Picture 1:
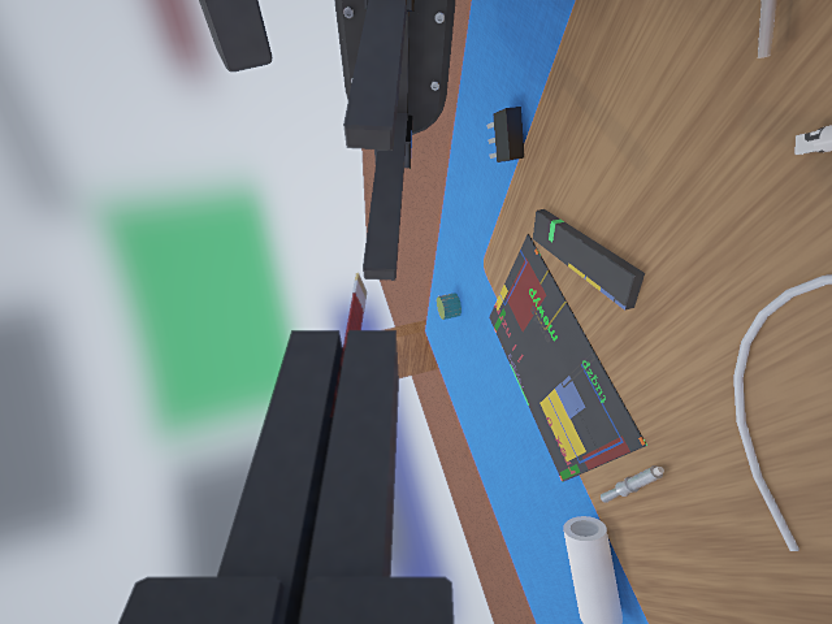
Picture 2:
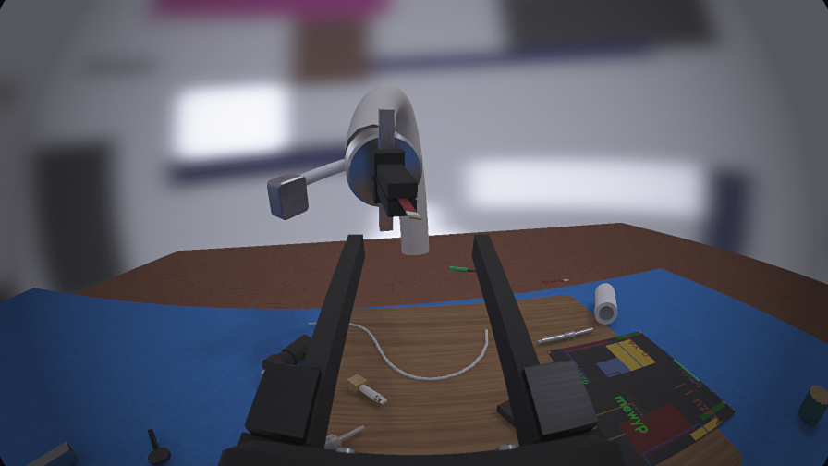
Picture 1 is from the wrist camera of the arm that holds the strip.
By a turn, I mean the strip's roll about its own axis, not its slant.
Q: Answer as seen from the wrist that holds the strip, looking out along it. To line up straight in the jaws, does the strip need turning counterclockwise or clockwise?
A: Clockwise
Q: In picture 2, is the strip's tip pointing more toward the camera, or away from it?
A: Toward
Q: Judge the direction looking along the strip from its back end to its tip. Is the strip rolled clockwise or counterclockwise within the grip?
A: Counterclockwise
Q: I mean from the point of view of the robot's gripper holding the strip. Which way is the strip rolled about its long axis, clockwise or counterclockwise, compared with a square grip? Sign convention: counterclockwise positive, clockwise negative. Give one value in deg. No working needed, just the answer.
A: +14
